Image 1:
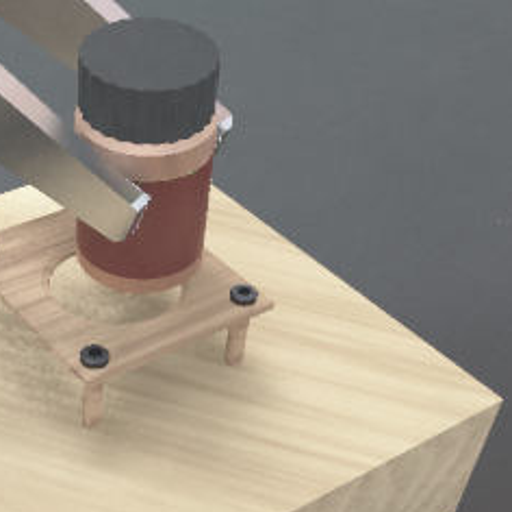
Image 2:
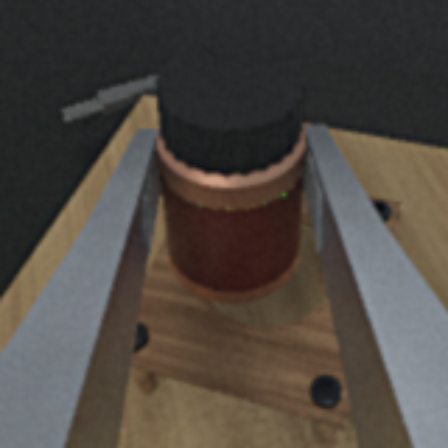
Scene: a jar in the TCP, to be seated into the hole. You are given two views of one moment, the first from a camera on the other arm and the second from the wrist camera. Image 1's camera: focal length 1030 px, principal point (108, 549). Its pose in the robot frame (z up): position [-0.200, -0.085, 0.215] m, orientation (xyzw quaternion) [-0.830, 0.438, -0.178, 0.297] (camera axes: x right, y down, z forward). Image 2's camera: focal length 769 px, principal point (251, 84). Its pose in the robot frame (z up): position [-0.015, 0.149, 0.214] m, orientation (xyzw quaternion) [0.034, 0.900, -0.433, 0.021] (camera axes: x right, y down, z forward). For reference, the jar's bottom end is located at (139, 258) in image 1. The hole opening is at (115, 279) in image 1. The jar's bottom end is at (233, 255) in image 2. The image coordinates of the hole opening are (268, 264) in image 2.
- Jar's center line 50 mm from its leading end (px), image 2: (230, 92)
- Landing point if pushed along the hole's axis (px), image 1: (138, 266)
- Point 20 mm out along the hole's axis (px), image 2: (263, 208)
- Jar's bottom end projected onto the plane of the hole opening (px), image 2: (234, 261)
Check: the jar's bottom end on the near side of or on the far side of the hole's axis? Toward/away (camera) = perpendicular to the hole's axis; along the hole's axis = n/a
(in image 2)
Far side
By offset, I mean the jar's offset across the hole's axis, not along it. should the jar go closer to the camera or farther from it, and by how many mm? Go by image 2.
closer to the camera, 1.9 mm
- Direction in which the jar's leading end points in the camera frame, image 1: [-0.02, 0.59, 0.80]
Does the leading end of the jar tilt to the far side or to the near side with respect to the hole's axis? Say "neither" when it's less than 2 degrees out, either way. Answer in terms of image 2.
neither
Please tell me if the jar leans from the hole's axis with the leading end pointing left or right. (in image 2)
Left
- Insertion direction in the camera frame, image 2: [0.07, 0.78, 0.62]
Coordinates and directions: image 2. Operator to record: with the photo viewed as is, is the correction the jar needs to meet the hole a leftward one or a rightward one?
Rightward
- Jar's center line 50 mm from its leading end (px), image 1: (148, 65)
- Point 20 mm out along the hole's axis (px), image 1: (119, 207)
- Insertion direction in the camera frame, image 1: [-0.04, 0.65, 0.76]
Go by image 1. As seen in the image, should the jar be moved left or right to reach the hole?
Left
